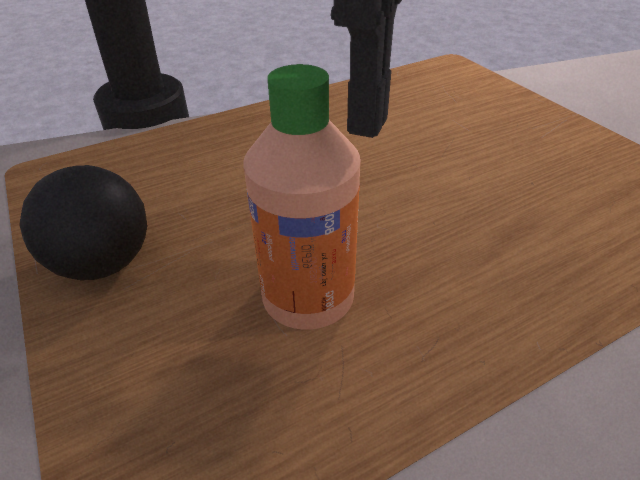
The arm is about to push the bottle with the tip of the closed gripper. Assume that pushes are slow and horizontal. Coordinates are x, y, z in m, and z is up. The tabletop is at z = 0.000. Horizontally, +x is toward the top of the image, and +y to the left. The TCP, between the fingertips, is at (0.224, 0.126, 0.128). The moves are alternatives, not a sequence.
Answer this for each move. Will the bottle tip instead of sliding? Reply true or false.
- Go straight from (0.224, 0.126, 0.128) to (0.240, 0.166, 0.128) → true
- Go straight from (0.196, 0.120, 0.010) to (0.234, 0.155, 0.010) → false
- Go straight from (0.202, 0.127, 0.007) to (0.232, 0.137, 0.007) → false
